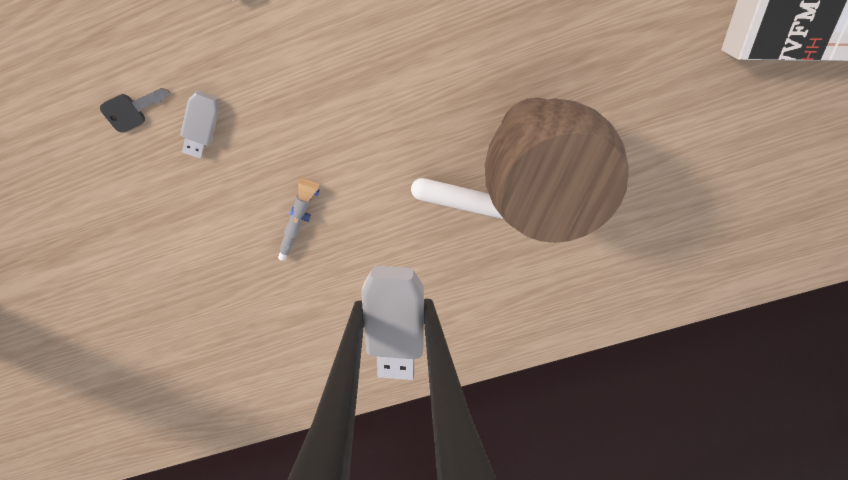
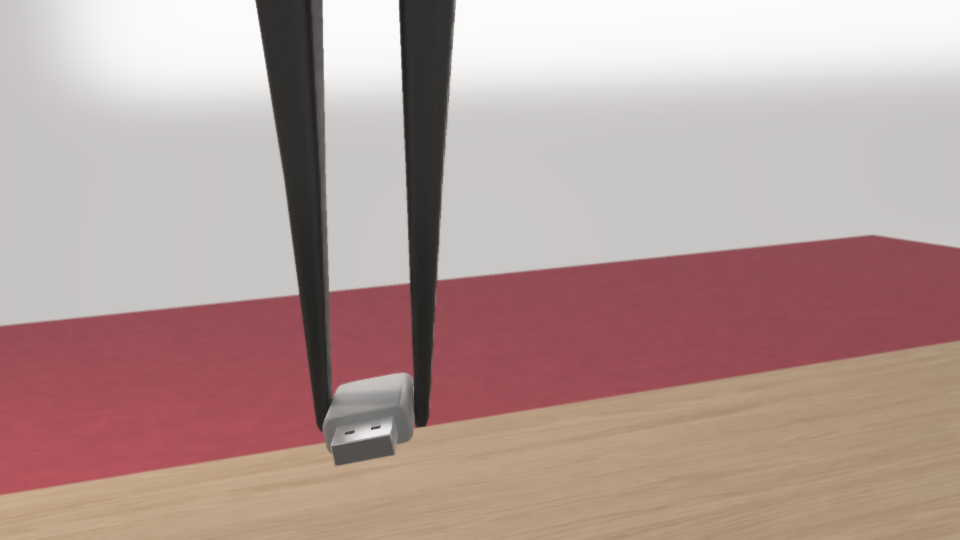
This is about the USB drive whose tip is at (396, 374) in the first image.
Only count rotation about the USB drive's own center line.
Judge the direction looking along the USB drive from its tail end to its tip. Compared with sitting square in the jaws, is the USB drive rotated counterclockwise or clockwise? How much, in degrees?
Clockwise, 9°
